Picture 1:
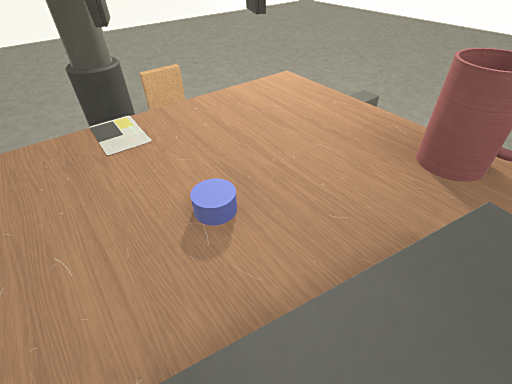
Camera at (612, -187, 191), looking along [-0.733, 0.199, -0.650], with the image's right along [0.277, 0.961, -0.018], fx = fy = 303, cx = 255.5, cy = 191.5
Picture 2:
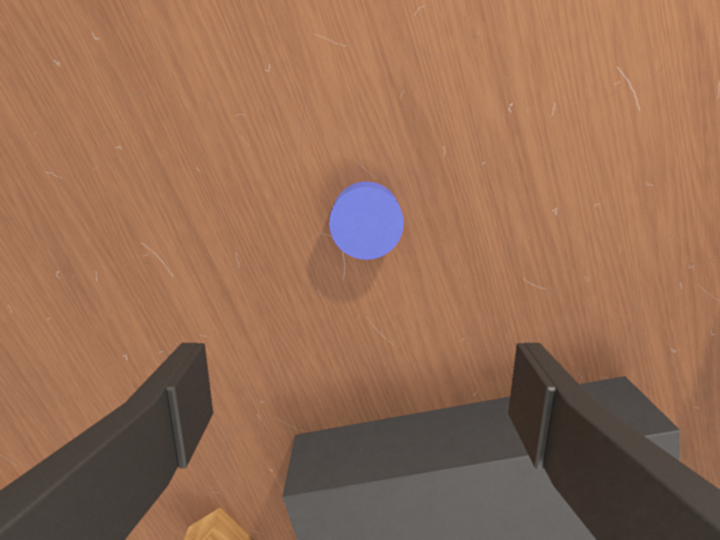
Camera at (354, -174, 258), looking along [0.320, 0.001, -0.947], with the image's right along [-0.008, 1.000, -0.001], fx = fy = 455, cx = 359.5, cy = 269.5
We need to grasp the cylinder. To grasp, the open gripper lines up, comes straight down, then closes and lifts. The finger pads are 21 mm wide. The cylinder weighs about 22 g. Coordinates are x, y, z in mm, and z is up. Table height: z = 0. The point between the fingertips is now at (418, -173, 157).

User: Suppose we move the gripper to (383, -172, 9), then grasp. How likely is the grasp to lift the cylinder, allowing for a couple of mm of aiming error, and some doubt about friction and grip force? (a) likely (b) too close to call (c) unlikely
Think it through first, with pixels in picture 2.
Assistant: Open fingertips: (292, 171) and (435, 171)
Their height above the table: 9 mm
Way in: clear.
The fingers overlap it by 12 mm from their tips.
They only catch its edge, so the first finger pushes it aside.
Answer: c

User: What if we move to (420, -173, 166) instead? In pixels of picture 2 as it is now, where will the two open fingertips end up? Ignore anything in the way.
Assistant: (198, 408) and (523, 408)

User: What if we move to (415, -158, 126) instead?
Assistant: (287, 317) and (529, 317)

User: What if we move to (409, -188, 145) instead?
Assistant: (168, 325) and (449, 326)

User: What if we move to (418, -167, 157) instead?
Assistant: (236, 378) and (537, 379)

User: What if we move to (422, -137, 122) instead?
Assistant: (355, 332) and (587, 332)

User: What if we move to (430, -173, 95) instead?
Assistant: (262, 319) and (458, 319)

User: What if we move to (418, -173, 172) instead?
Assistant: (189, 414) and (532, 414)
